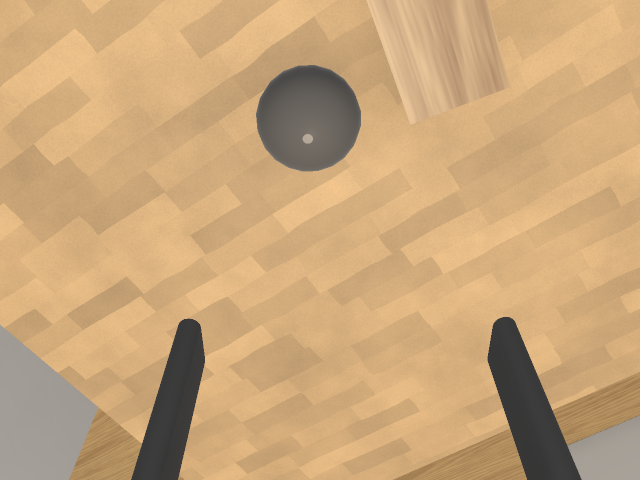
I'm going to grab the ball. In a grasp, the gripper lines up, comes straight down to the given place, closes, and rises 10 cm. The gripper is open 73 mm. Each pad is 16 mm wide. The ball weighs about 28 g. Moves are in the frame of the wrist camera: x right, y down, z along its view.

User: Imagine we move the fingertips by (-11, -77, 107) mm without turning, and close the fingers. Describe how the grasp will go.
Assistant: It's held firmly, and lifts cleanly.

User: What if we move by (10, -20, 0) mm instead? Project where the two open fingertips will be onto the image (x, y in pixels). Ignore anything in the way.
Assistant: (241, 262) and (526, 261)

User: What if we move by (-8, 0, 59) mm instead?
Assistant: (211, 314) and (420, 313)

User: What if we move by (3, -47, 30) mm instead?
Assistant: (230, 170) and (471, 169)

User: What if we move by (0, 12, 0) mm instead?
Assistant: (203, 388) and (489, 387)
